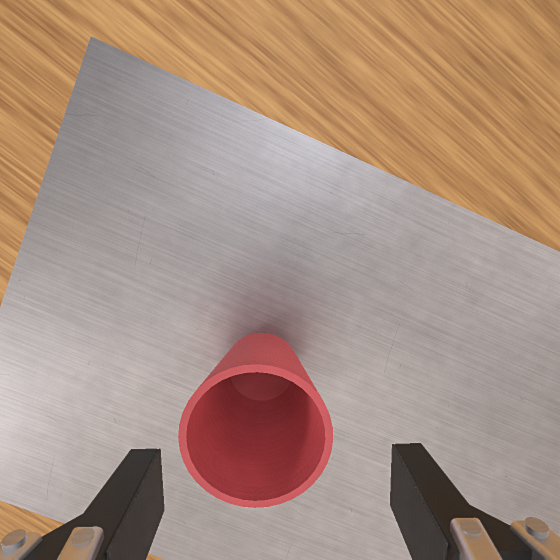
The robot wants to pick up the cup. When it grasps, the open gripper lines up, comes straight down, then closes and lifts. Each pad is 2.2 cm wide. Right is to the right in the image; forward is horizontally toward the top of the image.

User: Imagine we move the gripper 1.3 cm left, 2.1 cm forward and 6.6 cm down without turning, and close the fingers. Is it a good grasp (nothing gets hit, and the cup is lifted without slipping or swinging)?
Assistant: No.

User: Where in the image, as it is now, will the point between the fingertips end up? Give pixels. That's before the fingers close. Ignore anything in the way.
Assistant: [249, 349]

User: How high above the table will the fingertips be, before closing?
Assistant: 5.8 cm
